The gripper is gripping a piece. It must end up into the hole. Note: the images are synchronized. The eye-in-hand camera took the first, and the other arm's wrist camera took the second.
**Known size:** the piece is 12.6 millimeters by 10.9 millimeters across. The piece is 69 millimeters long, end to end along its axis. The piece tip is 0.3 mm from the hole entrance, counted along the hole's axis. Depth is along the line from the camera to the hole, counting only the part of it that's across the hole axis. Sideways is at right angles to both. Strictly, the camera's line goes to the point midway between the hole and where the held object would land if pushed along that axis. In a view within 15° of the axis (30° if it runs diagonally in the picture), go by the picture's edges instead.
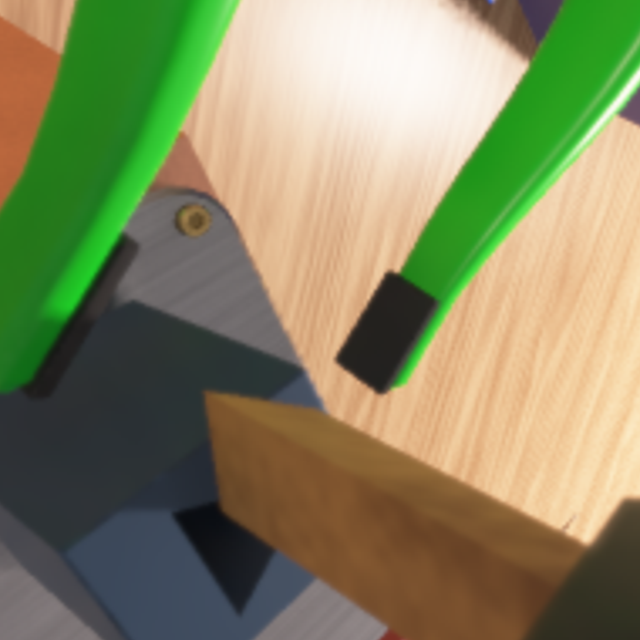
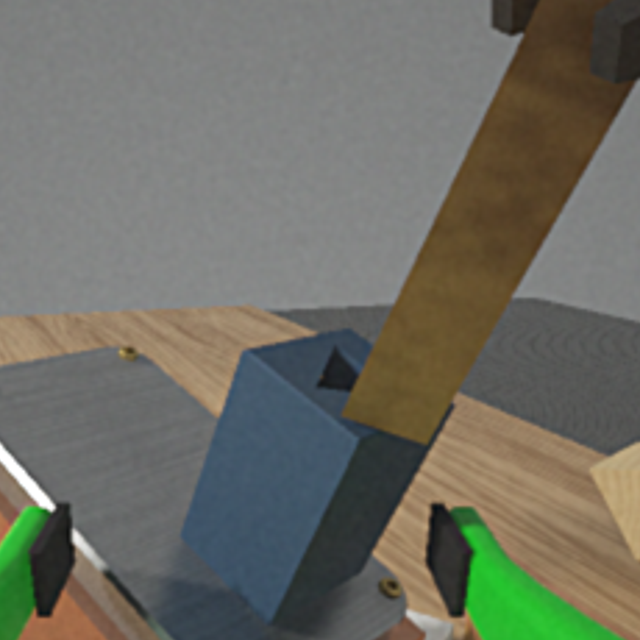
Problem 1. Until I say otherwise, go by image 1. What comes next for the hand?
Turn the piece 18° anticlockwise, as seen from its back end. Shift the piece 7.6 mm toward the bottom of the picture and 6.8 mm away from the viewer. Then guide it straight in.
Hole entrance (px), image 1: (246, 534)
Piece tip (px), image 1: (250, 436)
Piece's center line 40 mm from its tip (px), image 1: (543, 607)
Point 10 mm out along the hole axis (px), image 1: (304, 570)
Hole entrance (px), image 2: (353, 376)
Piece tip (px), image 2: (381, 416)
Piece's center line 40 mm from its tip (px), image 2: (539, 112)
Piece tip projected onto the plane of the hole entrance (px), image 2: (380, 418)
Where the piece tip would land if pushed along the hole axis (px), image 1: (248, 435)

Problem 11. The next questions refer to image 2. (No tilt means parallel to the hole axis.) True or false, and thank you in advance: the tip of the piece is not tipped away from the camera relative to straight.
True

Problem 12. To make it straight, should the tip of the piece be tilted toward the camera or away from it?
The tip should be tilted 2° away from the camera.

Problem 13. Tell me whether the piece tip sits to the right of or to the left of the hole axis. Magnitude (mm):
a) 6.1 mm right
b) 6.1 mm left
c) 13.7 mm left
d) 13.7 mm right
a

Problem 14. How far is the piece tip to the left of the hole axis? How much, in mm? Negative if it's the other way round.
-6.1
